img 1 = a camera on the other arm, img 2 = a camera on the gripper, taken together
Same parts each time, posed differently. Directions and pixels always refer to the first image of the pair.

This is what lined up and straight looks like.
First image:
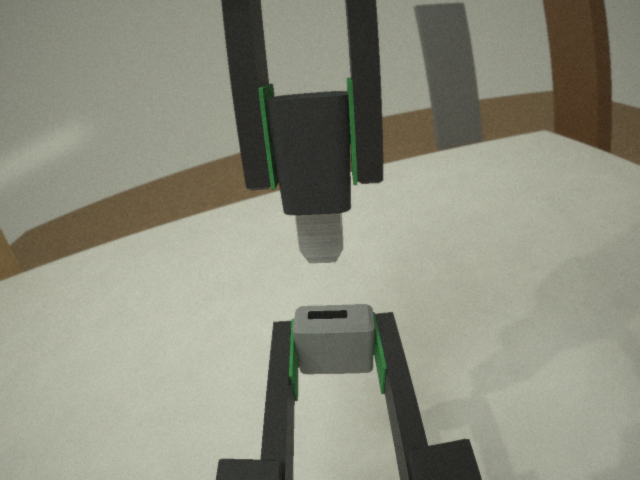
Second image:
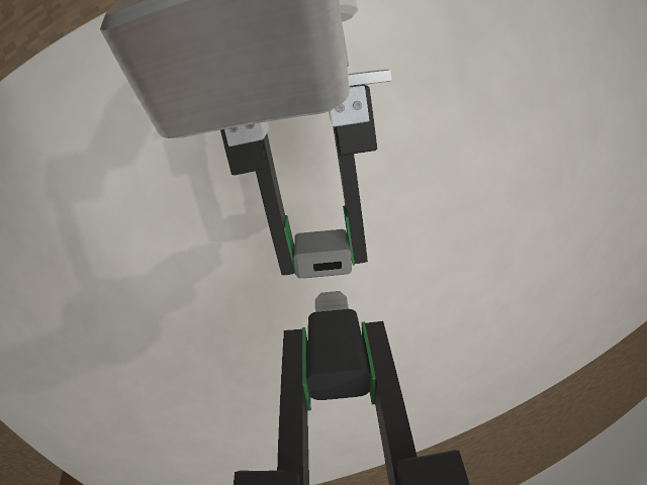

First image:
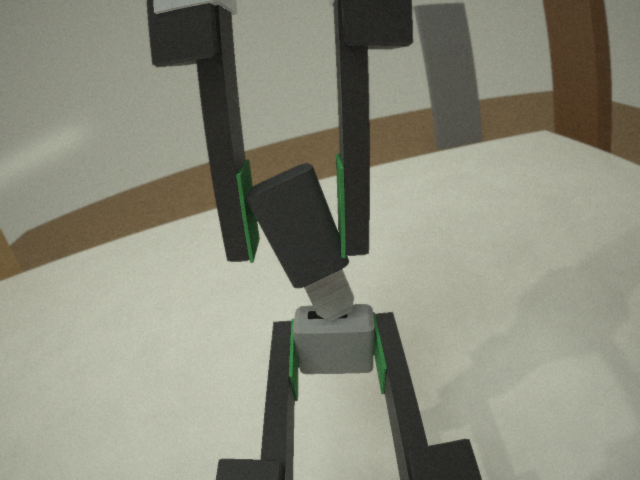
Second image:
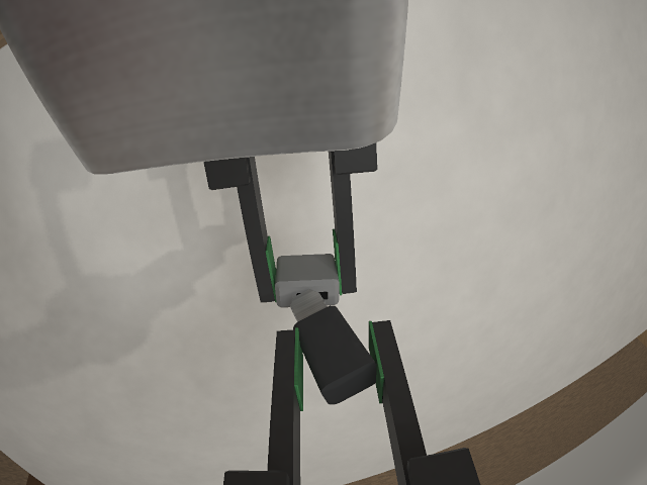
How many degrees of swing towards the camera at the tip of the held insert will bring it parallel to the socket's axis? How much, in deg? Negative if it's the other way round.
-4.9
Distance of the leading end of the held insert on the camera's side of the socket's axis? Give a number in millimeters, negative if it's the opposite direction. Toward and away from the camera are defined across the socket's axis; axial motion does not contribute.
+2.6
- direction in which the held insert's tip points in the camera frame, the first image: [0.37, 0.85, 0.38]
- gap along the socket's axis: 1.8 mm
